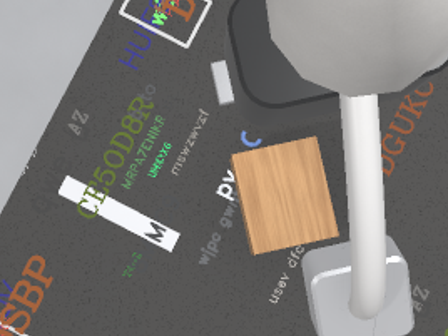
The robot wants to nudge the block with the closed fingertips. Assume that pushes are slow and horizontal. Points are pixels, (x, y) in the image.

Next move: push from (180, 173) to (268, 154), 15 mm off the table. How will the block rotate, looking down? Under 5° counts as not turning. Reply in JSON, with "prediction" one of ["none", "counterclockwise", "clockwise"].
{"prediction": "clockwise"}
